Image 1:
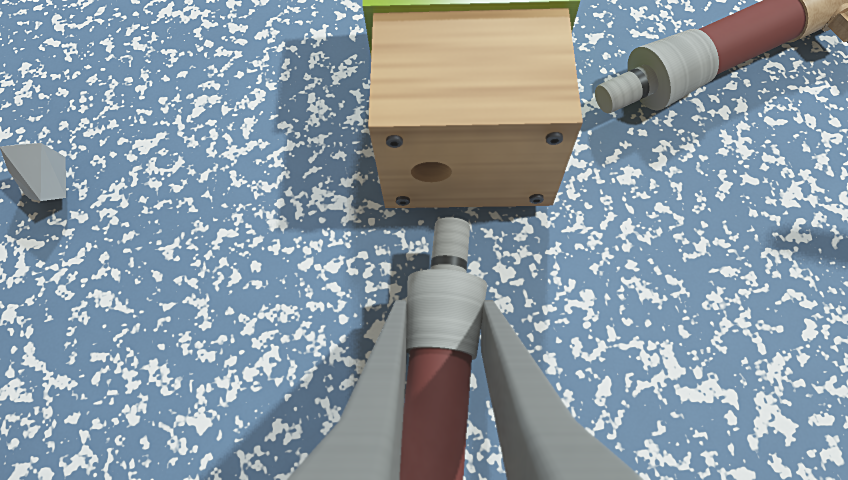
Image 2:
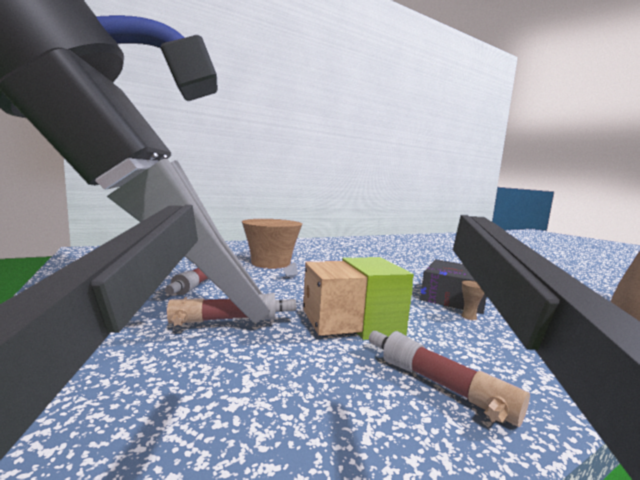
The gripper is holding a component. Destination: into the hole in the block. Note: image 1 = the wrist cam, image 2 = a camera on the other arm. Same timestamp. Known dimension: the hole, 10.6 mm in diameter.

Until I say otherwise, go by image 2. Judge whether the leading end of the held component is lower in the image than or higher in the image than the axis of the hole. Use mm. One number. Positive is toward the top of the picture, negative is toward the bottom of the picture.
-10.0

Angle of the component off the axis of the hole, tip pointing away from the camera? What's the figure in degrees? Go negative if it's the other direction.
-6

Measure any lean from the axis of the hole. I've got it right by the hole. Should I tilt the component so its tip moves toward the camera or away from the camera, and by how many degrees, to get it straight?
Tip away from the camera, 6°

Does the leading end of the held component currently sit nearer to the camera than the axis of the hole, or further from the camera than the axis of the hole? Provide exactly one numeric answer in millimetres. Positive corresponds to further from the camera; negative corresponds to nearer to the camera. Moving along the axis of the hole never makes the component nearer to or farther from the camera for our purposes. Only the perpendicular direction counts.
-1.9

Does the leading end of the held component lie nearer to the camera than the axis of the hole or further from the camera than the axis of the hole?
Nearer
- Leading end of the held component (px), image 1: [452, 224]
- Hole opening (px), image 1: [431, 172]
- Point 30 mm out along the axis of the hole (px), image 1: [431, 281]
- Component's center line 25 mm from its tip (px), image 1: [444, 316]
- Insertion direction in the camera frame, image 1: [0.00, -0.92, 0.40]
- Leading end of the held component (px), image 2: [295, 305]
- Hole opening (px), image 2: [307, 291]
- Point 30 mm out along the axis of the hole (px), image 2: [270, 293]
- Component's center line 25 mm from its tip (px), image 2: [263, 306]
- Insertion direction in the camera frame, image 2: [0.96, 0.01, 0.29]
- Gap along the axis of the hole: 10.9 mm
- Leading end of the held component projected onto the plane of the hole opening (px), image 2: [309, 304]
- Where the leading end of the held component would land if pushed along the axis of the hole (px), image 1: [451, 187]
